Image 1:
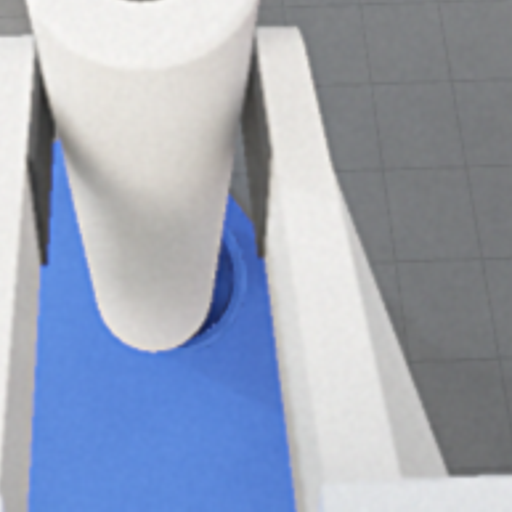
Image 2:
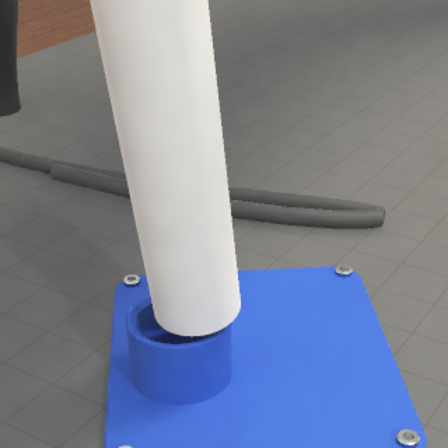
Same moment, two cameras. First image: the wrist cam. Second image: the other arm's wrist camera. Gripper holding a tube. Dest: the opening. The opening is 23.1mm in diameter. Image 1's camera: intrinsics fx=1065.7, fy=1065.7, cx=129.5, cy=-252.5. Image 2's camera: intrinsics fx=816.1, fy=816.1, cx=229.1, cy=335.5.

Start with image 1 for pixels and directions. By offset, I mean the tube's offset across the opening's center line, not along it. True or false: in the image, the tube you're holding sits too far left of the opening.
True
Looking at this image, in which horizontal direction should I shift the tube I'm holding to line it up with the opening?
To the right.
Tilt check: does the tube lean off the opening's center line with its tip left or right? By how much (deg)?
0.4° right
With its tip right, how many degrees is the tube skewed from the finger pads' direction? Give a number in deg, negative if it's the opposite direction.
0.0
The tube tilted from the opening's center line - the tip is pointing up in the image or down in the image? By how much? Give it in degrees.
9.3° down
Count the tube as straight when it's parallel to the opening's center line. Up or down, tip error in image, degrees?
Down 9.3°
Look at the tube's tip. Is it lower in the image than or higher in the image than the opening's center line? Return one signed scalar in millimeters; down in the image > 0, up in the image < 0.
2.1
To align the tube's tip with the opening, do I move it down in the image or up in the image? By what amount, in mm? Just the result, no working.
2.1 mm up
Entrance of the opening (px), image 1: [176, 274]
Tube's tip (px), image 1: [153, 285]
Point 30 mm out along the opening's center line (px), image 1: [180, 265]
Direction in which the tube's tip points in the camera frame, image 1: [0.03, 0.62, 0.78]
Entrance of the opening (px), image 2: [178, 316]
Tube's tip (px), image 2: [197, 306]
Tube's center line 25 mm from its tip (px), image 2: [185, 227]
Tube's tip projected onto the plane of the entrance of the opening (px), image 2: [197, 318]
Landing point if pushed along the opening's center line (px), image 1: [153, 286]
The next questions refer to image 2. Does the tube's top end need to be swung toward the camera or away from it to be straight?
The top end needs to be swung away from the camera.
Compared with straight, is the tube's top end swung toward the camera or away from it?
The top end is swung toward the camera.
